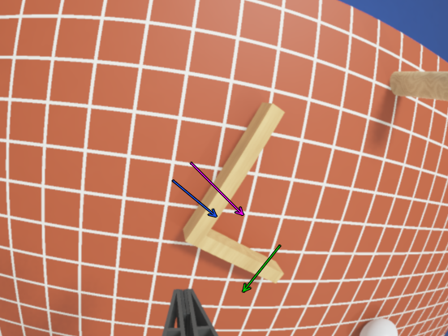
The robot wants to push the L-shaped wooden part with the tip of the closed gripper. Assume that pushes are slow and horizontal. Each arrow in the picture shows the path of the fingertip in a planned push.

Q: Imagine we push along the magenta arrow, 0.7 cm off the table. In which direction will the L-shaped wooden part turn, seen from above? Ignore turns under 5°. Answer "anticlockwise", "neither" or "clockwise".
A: neither
